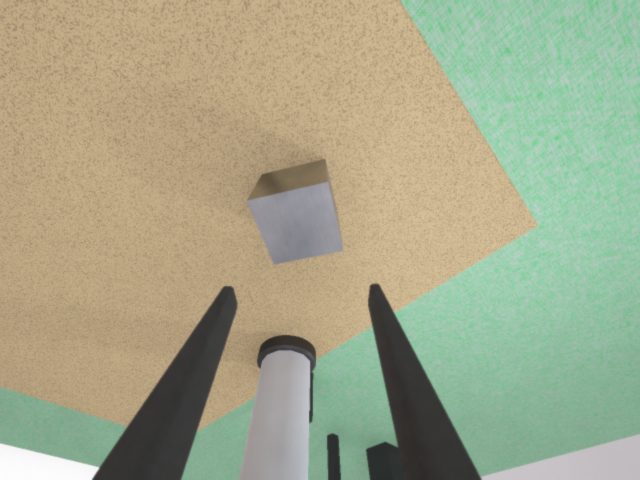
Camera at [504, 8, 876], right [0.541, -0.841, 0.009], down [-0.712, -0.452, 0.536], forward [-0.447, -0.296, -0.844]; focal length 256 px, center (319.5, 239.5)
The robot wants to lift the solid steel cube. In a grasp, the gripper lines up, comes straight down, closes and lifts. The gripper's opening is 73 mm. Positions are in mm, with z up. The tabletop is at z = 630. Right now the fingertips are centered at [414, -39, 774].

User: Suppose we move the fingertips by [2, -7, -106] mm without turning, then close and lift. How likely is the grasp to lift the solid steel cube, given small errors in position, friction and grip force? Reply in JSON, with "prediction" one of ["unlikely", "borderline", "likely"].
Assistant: {"prediction": "unlikely"}

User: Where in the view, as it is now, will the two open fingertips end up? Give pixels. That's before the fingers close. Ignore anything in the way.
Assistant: [276, 212] and [356, 211]

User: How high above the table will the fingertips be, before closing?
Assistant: 38 mm
